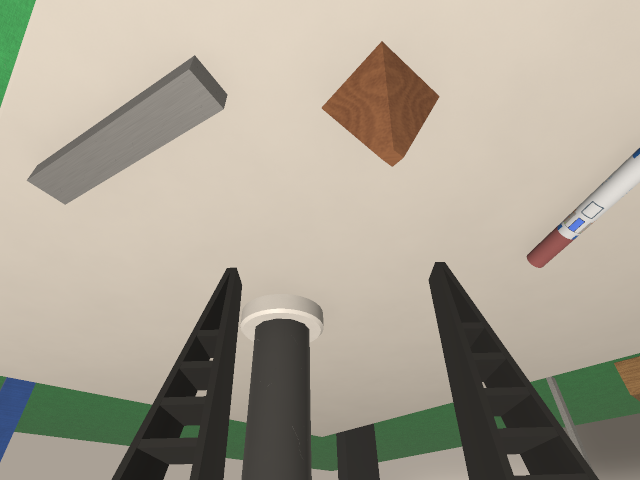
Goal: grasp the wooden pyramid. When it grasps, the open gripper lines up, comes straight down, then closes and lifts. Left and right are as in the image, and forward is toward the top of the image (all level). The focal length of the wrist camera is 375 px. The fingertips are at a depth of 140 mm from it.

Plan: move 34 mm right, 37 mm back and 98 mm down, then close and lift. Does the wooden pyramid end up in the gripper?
No.

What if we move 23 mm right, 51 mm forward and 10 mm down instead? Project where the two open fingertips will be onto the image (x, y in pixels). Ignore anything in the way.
[294, 147] and [545, 141]

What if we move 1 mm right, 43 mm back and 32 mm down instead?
[262, 271] and [402, 267]

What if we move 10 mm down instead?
[242, 254] and [426, 249]

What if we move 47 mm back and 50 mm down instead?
[263, 249] and [393, 245]

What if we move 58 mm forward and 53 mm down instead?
[228, 54] and [438, 49]

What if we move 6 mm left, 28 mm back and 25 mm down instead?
[243, 266] and [395, 262]

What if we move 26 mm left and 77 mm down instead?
[204, 149] and [347, 145]
